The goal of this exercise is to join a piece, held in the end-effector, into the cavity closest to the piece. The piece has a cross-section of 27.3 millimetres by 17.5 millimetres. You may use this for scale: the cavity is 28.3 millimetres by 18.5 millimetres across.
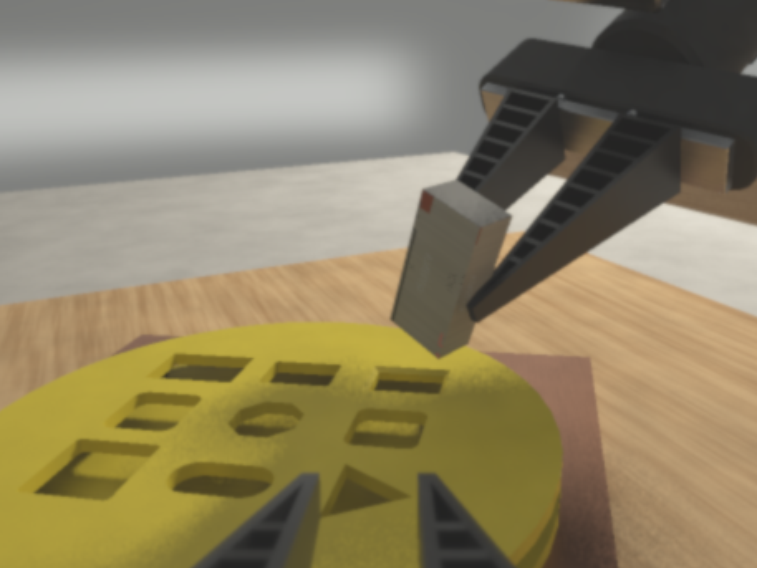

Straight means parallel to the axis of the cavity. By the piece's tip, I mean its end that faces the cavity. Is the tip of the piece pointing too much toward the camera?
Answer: No
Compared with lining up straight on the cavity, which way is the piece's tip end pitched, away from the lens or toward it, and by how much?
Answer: Away from the lens, 17°
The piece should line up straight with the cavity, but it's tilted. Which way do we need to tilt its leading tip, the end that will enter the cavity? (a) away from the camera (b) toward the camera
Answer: b
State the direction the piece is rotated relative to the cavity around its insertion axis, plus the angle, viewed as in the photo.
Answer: clockwise, 33°
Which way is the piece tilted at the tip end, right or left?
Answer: Left
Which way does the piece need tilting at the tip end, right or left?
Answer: Right
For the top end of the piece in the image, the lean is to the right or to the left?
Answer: right
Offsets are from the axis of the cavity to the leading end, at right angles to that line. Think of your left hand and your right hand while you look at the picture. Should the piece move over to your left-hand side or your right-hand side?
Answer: It should move over to the left-hand side.
